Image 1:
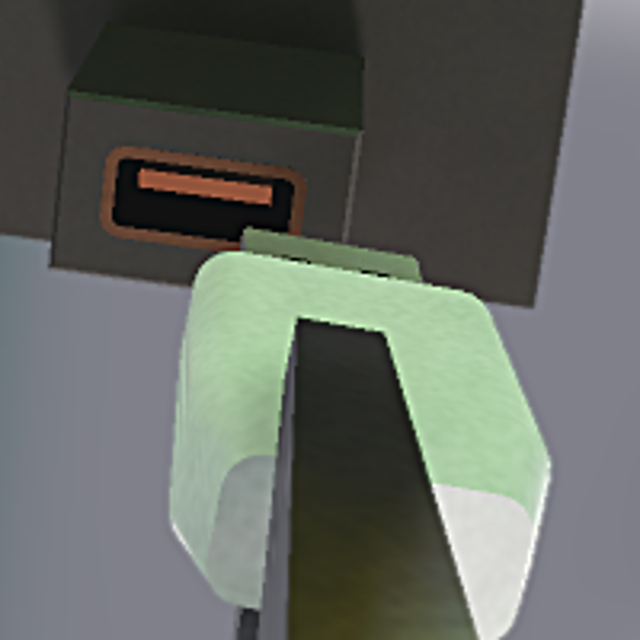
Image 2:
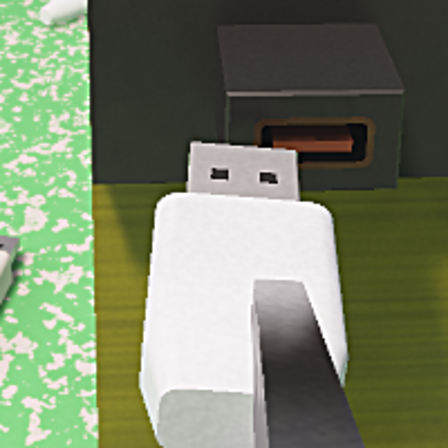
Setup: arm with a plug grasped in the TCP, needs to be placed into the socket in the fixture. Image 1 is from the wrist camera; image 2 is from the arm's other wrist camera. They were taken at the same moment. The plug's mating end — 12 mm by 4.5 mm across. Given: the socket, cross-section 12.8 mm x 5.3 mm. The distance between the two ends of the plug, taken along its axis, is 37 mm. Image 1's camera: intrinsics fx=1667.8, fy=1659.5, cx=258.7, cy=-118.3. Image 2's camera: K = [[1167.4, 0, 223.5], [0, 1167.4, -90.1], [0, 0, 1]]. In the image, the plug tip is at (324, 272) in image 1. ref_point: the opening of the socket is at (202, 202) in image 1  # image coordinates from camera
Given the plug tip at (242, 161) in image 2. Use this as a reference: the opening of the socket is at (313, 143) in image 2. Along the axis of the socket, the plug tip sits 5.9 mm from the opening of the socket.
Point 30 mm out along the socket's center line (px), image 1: (146, 409)
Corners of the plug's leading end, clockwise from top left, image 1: (244, 225), (417, 256), (404, 319), (231, 288)
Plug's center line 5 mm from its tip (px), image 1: (328, 299)
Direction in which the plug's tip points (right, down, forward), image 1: [-0.02, -0.11, 0.99]
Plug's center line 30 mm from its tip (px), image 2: (243, 362)
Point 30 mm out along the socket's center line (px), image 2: (357, 308)
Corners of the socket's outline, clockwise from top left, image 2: (261, 125), (368, 123), (365, 161), (260, 163)
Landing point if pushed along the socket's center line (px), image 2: (238, 134)
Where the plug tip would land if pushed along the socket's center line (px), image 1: (326, 238)

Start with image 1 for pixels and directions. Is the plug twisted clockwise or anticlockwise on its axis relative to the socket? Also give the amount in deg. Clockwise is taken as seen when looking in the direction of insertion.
Clockwise, 4 degrees

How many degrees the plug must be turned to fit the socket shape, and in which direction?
4° counterclockwise

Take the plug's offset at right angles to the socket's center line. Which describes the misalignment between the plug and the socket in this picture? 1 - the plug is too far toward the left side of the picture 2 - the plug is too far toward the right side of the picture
2

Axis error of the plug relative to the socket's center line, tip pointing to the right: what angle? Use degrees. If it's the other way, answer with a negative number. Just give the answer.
-4

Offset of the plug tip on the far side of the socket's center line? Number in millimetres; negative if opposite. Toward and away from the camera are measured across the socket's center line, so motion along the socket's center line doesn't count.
+1

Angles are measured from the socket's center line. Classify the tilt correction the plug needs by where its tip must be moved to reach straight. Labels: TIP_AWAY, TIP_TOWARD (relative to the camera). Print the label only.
TIP_TOWARD

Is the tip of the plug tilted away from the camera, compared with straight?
Yes

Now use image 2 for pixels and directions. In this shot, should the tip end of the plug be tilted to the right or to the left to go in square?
It should be tilted to the left.

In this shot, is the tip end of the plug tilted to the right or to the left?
It's tilted to the right.
